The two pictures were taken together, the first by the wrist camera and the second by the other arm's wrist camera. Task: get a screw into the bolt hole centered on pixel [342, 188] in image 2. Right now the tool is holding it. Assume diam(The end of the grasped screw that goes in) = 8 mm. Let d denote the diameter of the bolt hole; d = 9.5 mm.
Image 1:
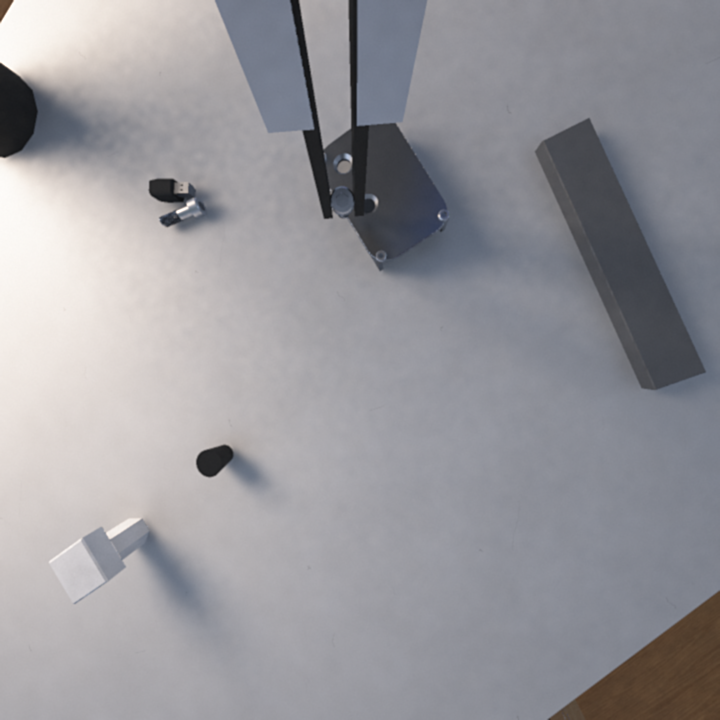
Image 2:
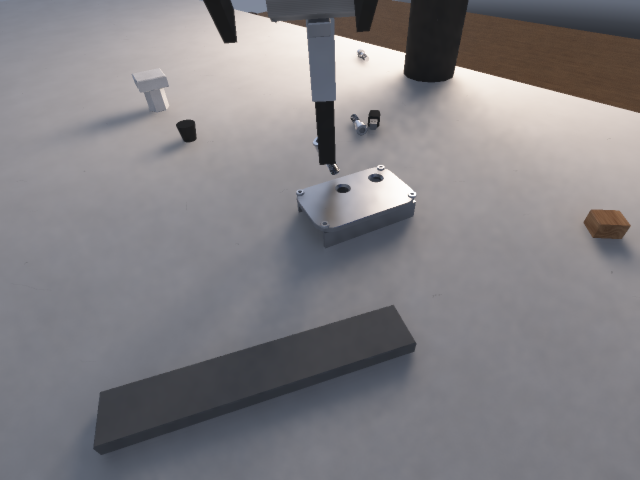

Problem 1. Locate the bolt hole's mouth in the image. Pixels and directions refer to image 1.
(367, 204)

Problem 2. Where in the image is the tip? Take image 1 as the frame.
(343, 211)

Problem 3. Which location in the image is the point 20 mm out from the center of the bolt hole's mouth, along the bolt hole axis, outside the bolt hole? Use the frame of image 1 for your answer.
(364, 184)

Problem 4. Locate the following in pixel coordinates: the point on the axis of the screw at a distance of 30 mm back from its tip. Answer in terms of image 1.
(342, 201)

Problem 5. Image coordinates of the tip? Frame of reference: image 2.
(335, 171)

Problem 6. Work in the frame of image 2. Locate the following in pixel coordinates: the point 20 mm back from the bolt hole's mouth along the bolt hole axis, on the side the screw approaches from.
(342, 166)

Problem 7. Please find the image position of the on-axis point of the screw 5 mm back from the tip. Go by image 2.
(333, 167)

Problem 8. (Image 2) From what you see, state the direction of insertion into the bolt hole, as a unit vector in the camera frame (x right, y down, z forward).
[0.04, 0.73, 0.68]

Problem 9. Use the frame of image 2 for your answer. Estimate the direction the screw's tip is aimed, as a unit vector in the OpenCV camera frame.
[0.38, 0.58, 0.72]

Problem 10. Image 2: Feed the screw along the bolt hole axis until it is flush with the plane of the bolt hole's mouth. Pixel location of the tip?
(335, 178)

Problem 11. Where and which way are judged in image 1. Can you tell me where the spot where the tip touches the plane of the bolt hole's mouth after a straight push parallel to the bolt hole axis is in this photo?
(345, 216)

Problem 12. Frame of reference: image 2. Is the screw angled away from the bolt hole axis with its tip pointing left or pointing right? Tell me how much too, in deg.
right, 19.8°

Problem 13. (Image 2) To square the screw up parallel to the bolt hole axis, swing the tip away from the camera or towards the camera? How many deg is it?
towards, 9.3°

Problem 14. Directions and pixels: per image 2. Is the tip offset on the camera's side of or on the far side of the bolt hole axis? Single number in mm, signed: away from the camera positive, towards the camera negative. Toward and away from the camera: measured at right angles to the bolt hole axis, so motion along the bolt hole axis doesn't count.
+15

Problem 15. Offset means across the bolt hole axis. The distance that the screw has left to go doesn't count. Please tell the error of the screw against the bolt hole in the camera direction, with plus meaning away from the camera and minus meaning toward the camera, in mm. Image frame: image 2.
+15 mm

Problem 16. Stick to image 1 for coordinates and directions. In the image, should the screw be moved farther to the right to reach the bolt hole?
Yes

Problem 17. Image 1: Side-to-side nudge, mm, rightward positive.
16 mm

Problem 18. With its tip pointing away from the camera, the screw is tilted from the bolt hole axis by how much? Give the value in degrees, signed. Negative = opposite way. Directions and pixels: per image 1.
+21.4
